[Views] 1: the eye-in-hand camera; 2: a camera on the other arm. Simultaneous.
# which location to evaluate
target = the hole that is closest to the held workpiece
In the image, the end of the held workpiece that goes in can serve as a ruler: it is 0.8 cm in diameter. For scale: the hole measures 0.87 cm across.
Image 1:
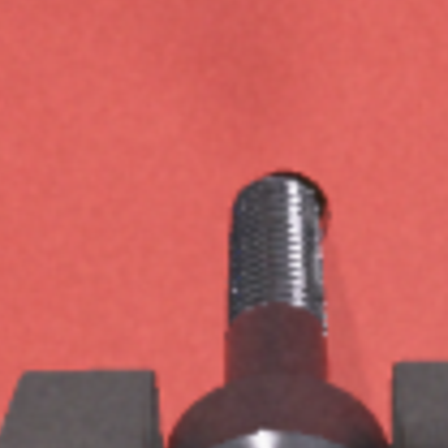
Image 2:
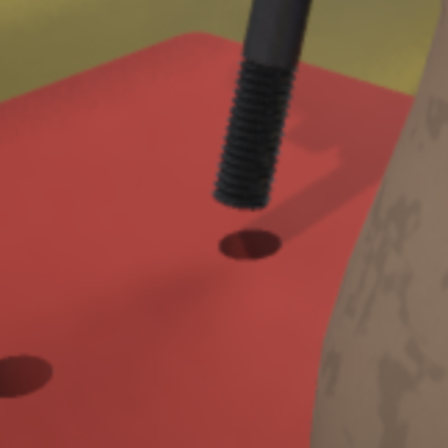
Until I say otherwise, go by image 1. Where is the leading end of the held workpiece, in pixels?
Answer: (274, 212)
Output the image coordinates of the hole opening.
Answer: (284, 215)
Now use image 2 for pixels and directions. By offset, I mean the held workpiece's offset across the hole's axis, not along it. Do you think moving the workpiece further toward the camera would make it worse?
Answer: Yes
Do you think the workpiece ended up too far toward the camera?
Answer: Yes
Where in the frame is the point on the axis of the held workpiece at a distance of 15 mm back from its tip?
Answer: (262, 92)
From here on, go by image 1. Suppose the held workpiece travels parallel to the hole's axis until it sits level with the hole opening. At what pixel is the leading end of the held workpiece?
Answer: (272, 190)
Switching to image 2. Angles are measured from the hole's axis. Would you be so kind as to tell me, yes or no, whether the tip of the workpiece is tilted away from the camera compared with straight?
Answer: No
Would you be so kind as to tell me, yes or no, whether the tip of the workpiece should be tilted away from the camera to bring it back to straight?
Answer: Yes
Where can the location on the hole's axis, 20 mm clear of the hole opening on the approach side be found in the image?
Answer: (248, 108)
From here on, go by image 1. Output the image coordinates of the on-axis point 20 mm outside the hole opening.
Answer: (293, 283)
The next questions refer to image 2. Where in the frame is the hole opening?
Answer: (250, 244)
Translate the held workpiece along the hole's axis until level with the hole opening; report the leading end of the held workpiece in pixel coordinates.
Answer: (240, 253)
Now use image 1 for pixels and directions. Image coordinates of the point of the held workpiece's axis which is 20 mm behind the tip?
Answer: (276, 346)
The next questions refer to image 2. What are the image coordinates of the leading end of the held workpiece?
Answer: (240, 200)
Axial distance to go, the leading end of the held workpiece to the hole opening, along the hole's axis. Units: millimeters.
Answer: 7.8 mm
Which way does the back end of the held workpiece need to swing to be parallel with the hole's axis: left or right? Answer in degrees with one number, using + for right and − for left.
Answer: -12
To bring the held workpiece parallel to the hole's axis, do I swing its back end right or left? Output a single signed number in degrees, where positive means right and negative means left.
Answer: -12
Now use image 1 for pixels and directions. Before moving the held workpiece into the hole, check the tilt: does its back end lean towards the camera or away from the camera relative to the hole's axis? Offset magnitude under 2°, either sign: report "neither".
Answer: Away
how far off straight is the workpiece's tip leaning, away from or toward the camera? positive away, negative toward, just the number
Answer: -15°
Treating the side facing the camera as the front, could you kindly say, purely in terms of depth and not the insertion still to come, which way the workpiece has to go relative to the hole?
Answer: Toward the back
